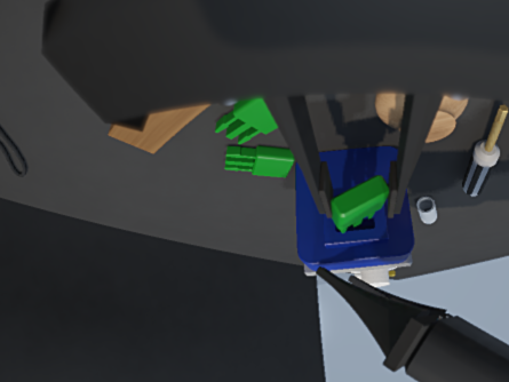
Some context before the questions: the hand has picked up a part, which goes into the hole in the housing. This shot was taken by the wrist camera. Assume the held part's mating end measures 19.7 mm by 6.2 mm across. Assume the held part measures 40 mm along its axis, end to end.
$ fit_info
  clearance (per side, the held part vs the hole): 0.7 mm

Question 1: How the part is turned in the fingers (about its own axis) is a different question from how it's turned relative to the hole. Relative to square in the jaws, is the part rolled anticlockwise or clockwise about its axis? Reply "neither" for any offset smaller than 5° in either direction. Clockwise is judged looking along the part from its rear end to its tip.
anticlockwise

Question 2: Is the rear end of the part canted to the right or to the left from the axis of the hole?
right

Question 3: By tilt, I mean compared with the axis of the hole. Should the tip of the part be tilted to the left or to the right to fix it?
The tip should be tilted to the right.

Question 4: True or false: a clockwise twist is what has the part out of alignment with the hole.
False

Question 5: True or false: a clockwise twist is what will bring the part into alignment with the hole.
True

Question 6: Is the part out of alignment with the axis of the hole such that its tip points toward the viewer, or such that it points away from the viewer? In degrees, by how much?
away, 6°

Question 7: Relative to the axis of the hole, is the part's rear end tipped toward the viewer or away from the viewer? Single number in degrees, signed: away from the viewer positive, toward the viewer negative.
-6
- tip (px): (354, 220)
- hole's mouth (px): (354, 223)
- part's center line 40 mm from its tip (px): (361, 194)
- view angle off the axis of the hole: 19°
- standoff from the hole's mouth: 5 mm
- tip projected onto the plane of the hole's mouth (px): (354, 223)
